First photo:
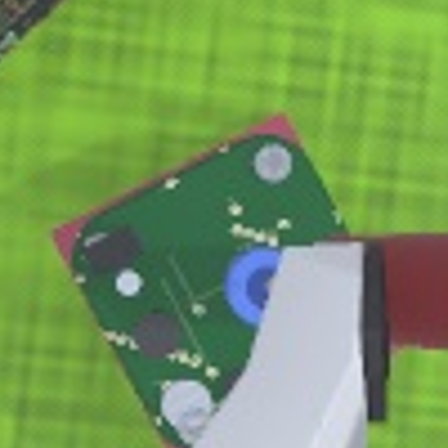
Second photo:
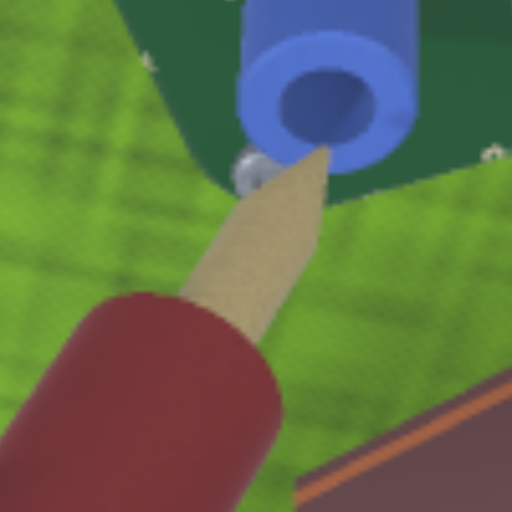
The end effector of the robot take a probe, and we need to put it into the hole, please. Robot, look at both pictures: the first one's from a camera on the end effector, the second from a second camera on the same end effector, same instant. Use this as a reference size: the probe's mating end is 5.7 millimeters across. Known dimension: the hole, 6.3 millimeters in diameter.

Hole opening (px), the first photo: (267, 287)
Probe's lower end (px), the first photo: (268, 284)
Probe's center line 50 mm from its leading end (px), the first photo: (436, 291)
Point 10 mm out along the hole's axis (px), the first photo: (271, 290)
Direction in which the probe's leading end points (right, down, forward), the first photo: [-0.48, 0.02, 0.87]
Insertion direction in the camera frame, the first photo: [-0.16, 0.00, 0.99]
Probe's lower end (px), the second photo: (324, 151)
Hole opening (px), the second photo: (326, 108)
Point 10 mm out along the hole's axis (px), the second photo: (323, 206)
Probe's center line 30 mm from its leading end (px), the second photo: (136, 444)
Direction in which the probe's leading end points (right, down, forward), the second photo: [0.47, -0.65, 0.60]
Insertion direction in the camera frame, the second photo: [0.14, -0.72, 0.68]
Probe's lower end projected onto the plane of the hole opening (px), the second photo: (326, 114)
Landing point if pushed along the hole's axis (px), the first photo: (267, 284)
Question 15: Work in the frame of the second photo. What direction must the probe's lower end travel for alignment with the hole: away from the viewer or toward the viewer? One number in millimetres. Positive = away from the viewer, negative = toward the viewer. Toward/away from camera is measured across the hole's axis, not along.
-0.5
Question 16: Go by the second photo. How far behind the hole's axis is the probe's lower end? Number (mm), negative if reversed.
0.5
